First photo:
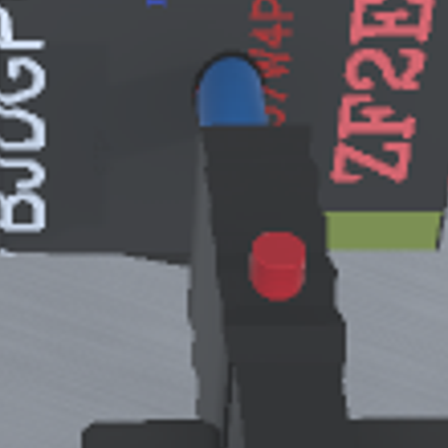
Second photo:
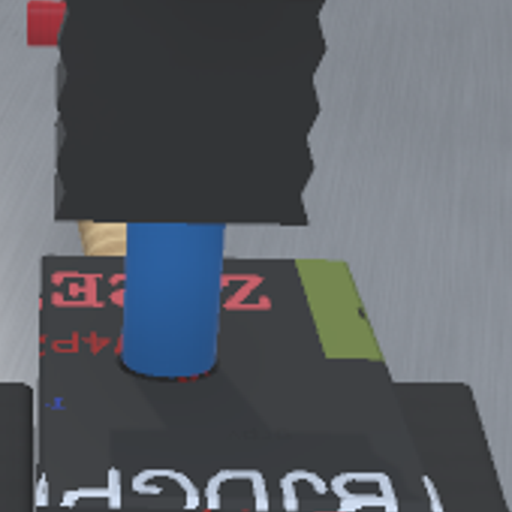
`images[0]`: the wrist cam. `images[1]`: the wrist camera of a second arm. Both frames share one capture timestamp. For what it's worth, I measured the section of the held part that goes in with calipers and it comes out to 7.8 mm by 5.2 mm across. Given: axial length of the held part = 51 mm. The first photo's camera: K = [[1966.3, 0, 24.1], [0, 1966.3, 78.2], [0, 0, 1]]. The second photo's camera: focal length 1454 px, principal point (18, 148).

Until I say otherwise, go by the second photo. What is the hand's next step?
It's lined up and straight, so guide it straight in.
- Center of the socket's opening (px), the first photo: (228, 92)
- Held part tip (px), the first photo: (229, 93)
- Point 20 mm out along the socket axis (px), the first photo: (252, 273)
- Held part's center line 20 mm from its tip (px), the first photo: (252, 274)
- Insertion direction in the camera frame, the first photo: [-0.01, -0.64, 0.77]
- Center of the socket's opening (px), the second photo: (168, 362)
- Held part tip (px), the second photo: (168, 361)
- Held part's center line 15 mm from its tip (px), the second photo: (177, 199)
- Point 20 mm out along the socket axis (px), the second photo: (180, 142)
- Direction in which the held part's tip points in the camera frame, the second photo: [-0.01, 0.91, 0.40]
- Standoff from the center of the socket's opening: 0.1 mm
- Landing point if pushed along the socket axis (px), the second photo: (168, 362)
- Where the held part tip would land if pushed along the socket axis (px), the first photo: (228, 92)
